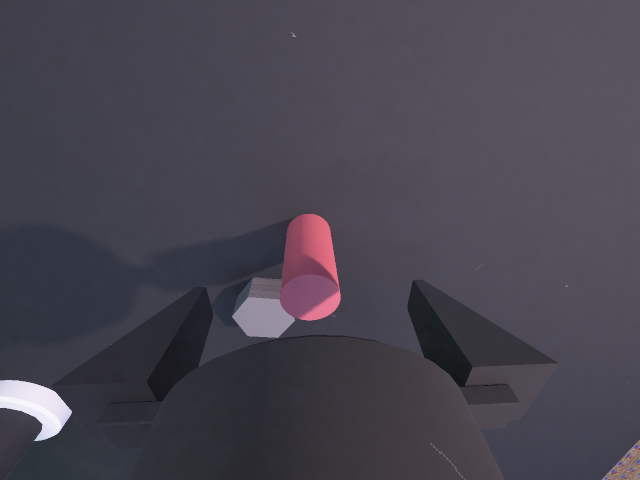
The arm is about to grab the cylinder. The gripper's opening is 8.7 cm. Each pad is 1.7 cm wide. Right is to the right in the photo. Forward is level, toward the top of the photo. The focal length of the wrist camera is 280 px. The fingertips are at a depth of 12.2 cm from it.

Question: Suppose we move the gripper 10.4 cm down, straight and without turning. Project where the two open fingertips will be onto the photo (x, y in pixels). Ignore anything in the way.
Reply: [250, 203] and [365, 201]

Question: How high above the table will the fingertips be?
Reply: -0.1 cm

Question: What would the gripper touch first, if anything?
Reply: The cylinder

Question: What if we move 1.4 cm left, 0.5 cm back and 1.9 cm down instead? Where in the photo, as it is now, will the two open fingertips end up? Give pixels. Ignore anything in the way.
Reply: [194, 282] and [369, 276]

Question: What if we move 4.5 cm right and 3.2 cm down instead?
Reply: [313, 256] and [472, 251]

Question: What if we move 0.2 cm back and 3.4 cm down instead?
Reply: [228, 258] and [389, 254]

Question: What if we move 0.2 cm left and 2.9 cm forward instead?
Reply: [188, 243] and [416, 237]

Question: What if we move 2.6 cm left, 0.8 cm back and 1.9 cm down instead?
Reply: [171, 287] and [344, 282]

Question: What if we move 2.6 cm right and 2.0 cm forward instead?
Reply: [266, 261] and [480, 255]

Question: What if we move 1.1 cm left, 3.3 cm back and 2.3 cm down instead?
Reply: [214, 317] and [368, 311]
